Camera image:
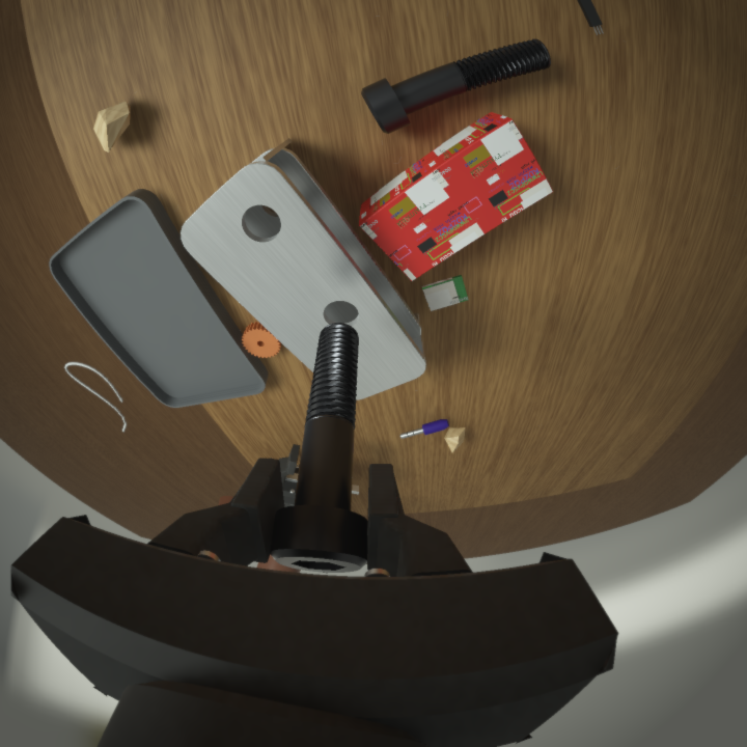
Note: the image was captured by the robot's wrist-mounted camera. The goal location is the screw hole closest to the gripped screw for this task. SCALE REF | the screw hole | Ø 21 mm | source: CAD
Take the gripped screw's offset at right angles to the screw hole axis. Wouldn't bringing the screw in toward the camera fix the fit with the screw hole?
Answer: No
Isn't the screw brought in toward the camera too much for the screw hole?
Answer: Yes
